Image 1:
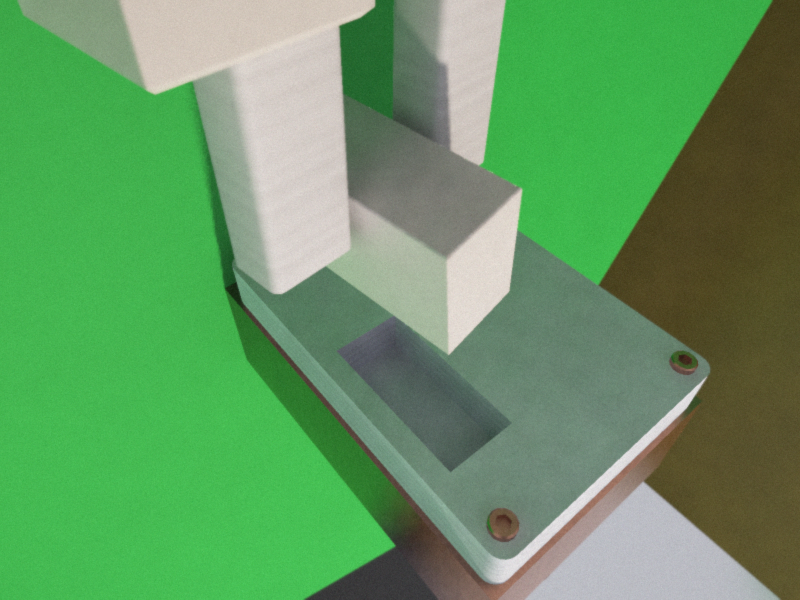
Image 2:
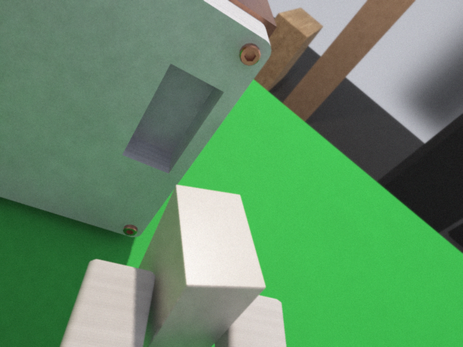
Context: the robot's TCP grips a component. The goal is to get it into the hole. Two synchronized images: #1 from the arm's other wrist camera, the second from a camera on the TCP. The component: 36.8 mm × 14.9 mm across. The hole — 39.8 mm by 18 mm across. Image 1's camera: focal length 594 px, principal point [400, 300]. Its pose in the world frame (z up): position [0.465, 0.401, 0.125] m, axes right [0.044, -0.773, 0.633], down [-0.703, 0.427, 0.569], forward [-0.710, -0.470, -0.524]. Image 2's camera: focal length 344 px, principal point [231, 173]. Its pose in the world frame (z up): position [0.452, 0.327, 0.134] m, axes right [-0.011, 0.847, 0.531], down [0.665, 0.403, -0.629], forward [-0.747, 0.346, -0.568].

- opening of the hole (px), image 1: [419, 385]
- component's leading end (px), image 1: [392, 263]
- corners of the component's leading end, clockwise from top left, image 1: [286, 238], [346, 189], [509, 292], [448, 355]
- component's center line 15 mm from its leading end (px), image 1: [383, 200]
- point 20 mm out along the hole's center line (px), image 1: [422, 328]
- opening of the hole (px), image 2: [169, 125]
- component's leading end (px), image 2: [182, 239]
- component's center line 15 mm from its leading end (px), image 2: [188, 295]
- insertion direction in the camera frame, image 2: [-0.04, -0.69, 0.73]
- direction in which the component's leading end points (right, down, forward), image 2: [-0.19, -0.70, 0.69]
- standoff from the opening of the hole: 43 mm
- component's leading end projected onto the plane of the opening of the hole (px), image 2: [190, 134]
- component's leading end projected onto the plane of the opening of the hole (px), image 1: [393, 404]
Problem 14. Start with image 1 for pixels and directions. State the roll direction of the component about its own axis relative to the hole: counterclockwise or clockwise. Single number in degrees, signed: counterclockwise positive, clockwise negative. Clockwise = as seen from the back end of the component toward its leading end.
8
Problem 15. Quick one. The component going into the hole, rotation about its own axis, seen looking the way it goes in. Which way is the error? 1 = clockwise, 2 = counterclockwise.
2
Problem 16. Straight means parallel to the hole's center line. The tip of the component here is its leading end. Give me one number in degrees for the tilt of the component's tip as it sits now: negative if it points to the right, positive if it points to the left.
-4°
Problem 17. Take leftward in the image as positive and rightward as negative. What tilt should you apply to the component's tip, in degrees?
4°
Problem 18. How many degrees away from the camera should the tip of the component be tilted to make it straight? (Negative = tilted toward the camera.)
-8°
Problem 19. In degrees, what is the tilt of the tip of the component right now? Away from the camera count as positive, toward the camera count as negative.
+8°
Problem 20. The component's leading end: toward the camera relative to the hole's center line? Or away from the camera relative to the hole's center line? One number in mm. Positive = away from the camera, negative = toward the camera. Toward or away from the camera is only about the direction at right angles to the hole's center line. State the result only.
-5
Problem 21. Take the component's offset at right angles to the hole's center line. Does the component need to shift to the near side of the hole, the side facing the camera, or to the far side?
far
